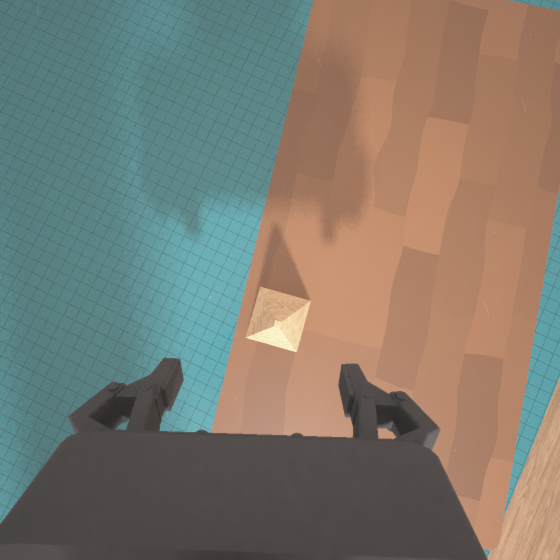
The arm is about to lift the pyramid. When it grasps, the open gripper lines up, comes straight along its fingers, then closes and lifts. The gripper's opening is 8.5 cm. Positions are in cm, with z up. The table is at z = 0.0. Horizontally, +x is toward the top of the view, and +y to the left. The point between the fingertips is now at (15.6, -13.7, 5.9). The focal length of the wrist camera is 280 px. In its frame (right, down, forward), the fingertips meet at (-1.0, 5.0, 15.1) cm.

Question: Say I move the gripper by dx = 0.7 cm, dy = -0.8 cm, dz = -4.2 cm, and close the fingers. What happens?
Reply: It slips out as the fingers close.
